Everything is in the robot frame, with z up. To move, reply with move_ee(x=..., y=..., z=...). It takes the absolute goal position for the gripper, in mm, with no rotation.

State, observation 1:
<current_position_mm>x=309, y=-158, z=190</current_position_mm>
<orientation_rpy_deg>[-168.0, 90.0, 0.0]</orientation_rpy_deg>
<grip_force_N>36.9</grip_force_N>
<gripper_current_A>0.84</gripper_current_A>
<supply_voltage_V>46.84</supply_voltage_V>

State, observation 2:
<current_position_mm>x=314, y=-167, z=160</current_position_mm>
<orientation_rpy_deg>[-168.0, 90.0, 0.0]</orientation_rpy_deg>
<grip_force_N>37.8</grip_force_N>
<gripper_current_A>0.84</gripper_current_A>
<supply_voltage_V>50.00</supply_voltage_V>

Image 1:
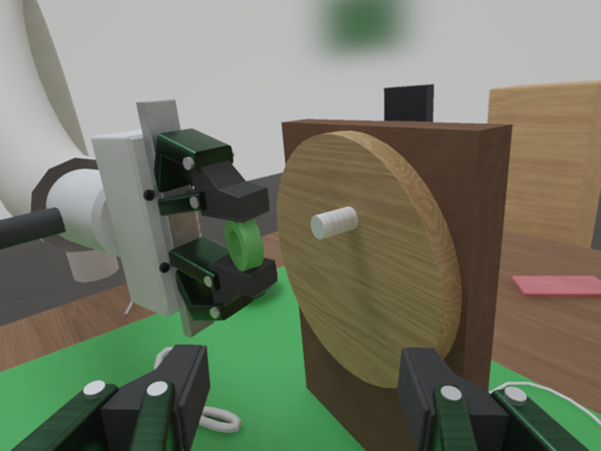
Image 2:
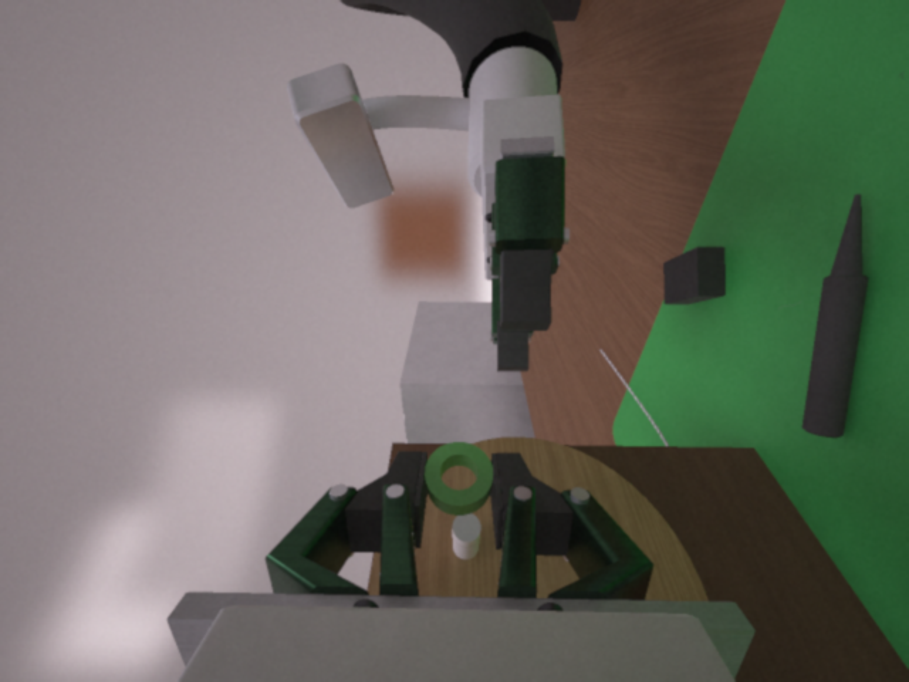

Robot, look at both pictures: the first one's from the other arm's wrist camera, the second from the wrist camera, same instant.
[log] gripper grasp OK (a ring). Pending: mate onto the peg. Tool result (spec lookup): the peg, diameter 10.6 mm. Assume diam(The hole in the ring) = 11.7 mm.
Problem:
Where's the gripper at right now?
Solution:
x=314, y=-167, z=160
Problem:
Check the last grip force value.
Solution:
37.8 N
